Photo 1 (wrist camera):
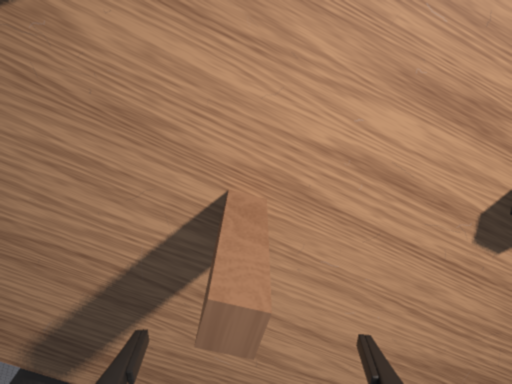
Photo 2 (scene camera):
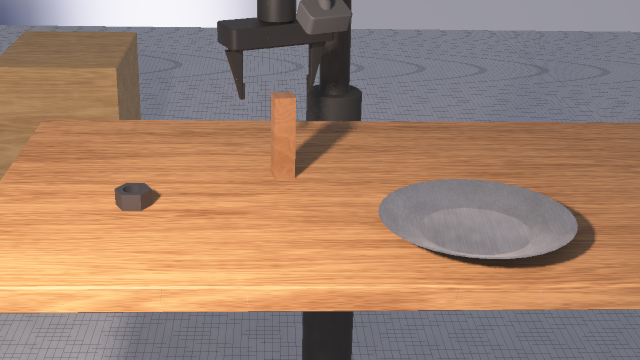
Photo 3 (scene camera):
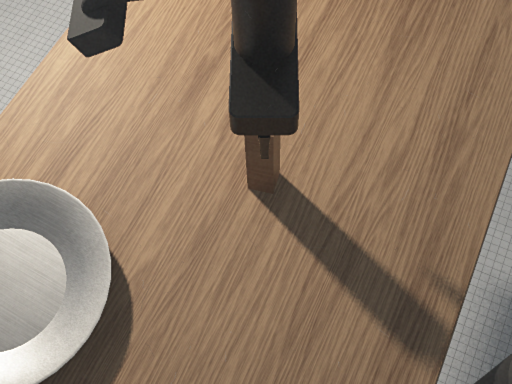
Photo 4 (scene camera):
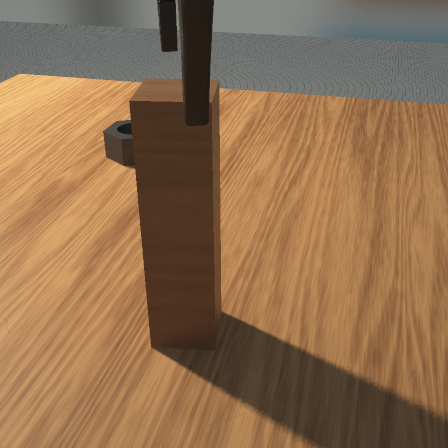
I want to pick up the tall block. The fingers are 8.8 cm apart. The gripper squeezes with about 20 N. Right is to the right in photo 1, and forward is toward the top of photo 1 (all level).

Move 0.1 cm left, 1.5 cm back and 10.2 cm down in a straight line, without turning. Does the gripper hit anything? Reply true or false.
true
